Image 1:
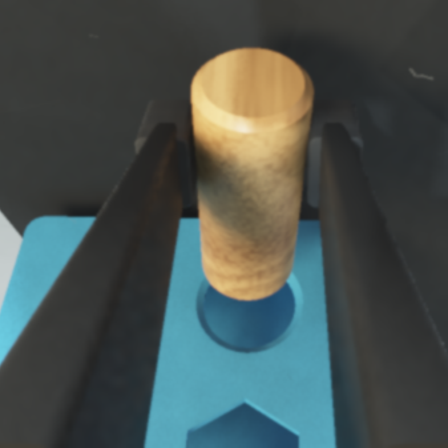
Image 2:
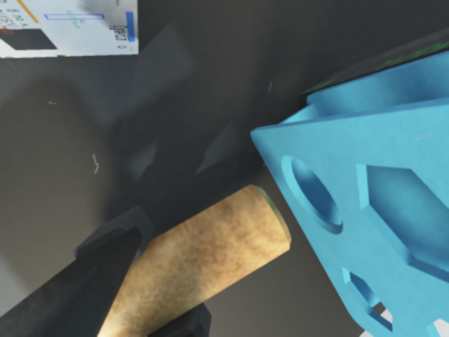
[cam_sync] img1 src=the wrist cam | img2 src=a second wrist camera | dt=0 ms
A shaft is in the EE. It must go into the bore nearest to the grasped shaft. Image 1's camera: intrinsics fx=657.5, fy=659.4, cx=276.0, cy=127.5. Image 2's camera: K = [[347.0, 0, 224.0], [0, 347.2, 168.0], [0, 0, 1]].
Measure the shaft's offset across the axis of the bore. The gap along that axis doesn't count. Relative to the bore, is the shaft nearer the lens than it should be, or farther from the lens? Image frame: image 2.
Farther
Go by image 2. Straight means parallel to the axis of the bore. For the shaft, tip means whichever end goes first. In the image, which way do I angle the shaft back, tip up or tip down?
Tip up
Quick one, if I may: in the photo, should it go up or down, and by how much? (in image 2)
Down, 2 mm
